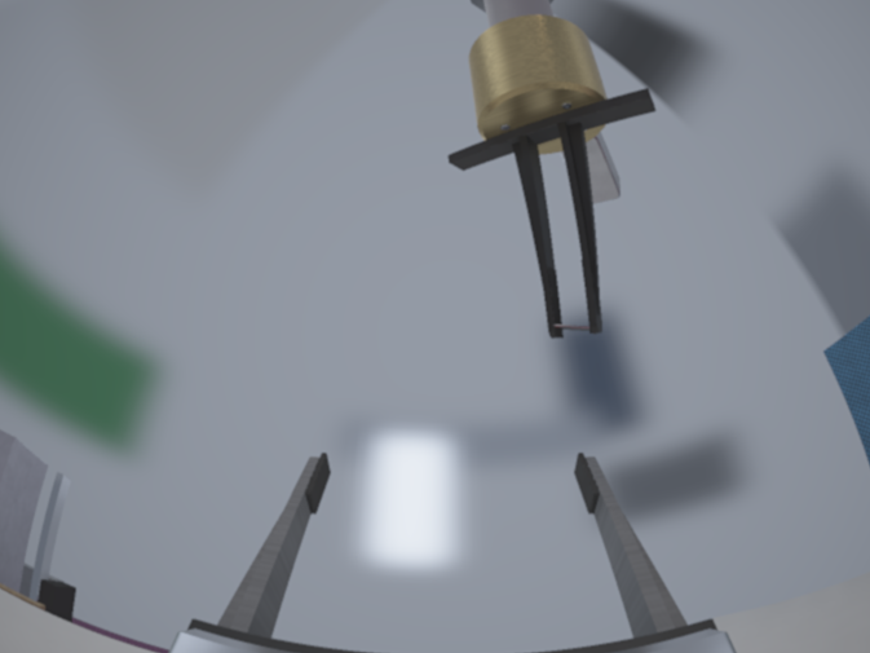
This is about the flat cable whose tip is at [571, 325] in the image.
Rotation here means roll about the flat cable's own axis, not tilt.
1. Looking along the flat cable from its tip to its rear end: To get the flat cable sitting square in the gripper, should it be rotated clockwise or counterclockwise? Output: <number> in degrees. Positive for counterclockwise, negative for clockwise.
9.3

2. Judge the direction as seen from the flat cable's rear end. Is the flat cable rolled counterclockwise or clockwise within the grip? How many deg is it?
counterclockwise, 9.3 deg

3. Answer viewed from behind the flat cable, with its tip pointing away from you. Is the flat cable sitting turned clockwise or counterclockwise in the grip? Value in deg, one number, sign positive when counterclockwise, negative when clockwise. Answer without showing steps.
9.3

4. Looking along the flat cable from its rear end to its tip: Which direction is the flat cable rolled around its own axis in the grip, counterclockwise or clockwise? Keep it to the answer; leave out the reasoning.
counterclockwise
